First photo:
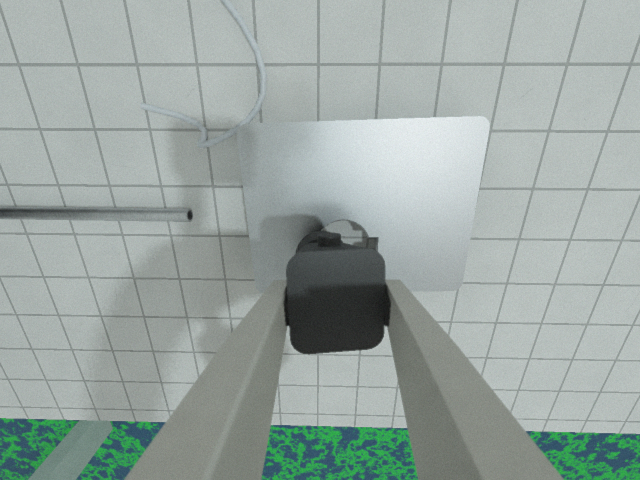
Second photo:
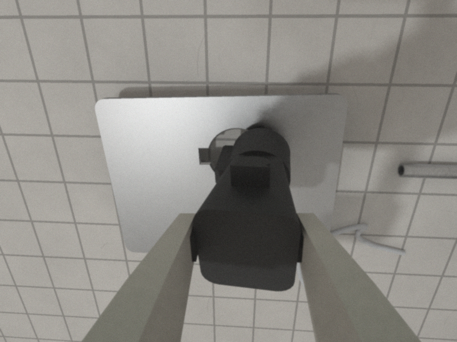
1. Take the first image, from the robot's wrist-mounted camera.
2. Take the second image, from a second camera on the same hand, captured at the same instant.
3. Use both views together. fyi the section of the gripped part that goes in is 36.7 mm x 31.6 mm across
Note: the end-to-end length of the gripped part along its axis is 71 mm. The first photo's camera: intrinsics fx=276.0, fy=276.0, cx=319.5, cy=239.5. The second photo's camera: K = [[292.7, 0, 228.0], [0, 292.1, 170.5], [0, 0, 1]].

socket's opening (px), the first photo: [342, 245]
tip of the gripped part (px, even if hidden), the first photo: [320, 255]
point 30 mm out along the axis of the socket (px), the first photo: [346, 266]
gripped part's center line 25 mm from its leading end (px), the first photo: [324, 267]
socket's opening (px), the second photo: [236, 156]
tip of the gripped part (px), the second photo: [261, 152]
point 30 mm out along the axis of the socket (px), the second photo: [234, 179]
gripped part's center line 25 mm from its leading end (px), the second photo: [257, 178]
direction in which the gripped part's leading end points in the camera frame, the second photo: [0.17, -0.56, 0.81]
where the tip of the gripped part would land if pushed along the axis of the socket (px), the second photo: [260, 149]
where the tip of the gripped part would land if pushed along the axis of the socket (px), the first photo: [321, 251]
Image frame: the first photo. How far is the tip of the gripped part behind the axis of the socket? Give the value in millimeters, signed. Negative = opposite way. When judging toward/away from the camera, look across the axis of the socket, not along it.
3.8
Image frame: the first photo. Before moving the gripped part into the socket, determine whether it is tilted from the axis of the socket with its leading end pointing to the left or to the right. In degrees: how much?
left, 6°
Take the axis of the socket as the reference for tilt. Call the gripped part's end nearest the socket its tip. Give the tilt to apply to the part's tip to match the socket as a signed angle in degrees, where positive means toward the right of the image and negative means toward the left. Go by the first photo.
+6°
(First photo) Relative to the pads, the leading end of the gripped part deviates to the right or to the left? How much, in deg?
left, 7°
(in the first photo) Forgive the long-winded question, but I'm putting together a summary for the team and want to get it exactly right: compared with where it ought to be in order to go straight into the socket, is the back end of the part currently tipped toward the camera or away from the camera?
Toward
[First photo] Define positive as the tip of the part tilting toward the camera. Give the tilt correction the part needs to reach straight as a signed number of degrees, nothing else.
9
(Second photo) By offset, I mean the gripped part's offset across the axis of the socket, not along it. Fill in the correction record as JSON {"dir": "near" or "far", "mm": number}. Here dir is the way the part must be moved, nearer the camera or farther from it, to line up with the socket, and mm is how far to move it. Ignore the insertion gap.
{"dir": "far", "mm": 4.5}
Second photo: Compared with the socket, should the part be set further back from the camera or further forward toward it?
Further back
